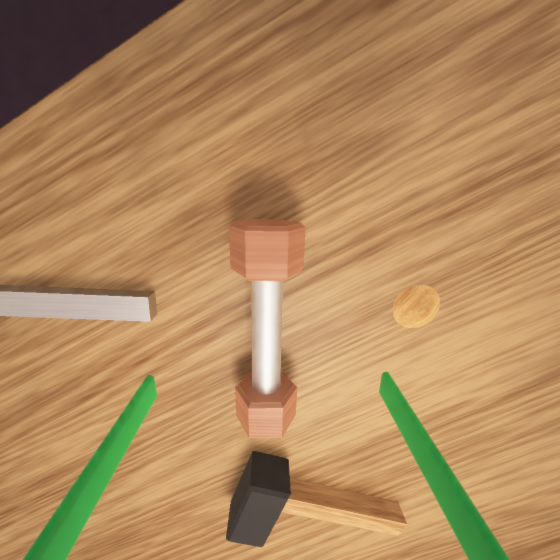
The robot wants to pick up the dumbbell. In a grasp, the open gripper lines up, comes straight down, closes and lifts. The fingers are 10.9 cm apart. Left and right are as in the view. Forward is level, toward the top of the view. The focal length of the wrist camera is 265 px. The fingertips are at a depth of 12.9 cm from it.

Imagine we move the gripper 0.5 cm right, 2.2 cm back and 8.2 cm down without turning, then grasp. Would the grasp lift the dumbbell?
Yes

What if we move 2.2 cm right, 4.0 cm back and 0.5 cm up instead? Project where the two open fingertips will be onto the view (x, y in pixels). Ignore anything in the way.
(207, 454) and (415, 450)

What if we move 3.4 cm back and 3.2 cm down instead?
(185, 394) and (354, 391)

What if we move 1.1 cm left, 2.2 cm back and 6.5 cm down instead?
(182, 349) and (328, 347)

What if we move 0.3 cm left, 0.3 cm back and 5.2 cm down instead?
(185, 335) and (345, 333)

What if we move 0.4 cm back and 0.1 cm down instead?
(158, 390) and (378, 387)

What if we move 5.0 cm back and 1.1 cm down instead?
(177, 442) and (362, 438)

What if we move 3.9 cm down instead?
(182, 342) and (355, 340)

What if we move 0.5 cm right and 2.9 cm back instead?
(174, 430) and (381, 426)
